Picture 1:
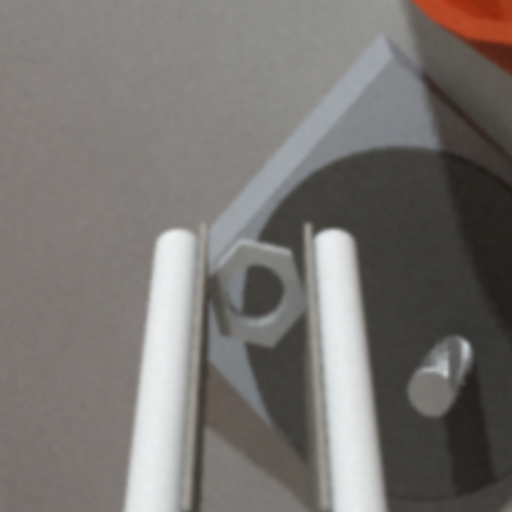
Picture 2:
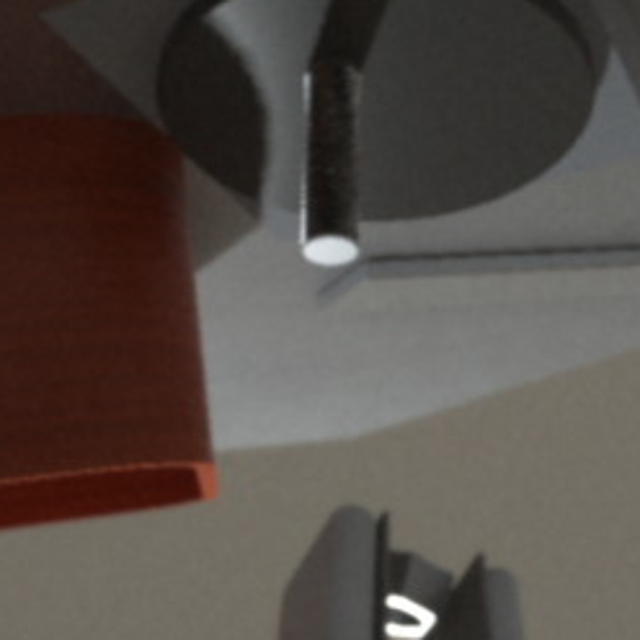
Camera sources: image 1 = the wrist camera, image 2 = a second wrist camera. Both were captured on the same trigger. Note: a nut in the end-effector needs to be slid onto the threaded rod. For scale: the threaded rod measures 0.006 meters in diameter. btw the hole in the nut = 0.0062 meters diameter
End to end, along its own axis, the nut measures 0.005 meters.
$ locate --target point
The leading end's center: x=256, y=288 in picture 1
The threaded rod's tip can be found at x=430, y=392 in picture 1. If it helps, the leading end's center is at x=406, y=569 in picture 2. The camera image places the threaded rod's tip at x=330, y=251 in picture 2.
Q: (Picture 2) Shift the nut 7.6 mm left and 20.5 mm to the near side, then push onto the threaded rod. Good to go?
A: Not yet. Swing the nut's rear end 16° right and 6° to the far side, pivoting on its leading end. Then make that move, and guide it straight on.
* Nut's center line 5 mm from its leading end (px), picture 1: x=256, y=294
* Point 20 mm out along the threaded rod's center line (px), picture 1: x=403, y=436
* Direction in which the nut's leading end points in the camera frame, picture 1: [0.00, 0.15, 0.99]
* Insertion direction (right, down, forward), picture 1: [0.29, 0.12, 0.95]
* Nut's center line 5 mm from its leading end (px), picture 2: x=394, y=615
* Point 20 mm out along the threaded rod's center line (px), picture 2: x=328, y=440
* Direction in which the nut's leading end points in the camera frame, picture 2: [0.25, -0.78, 0.57]
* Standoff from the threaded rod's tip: 26.4 mm
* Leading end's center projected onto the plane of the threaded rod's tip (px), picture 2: x=402, y=338
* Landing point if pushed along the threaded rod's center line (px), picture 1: x=314, y=257
